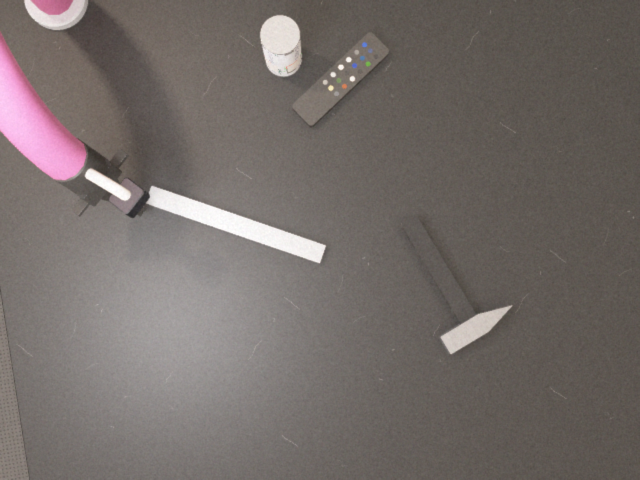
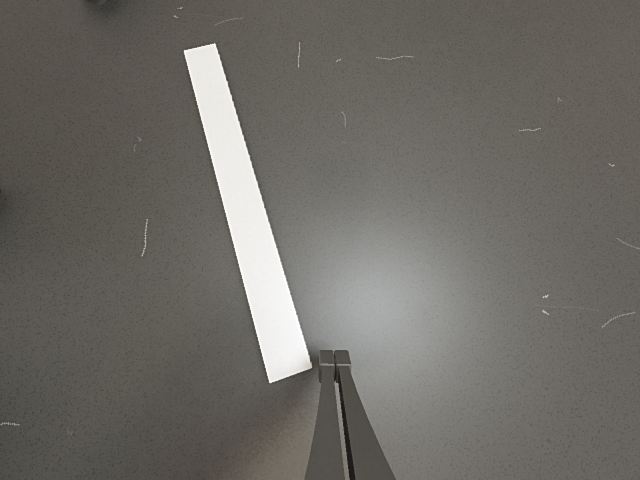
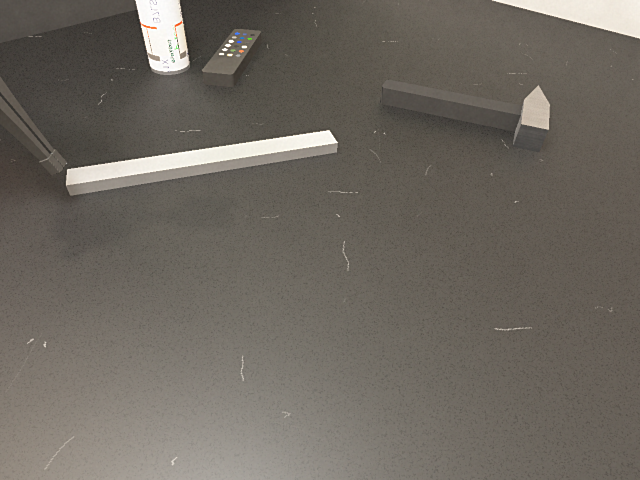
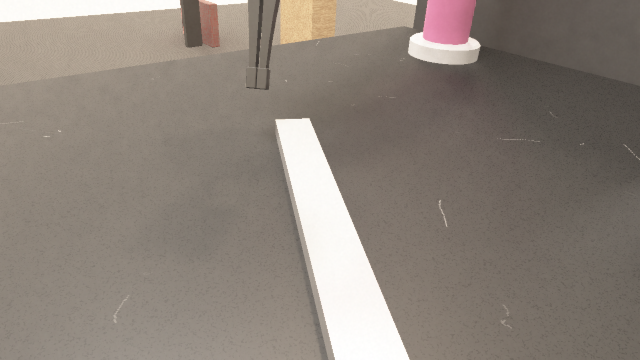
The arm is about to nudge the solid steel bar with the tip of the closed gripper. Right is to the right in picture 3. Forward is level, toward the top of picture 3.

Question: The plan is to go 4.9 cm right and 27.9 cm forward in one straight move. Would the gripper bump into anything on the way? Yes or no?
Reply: Yes
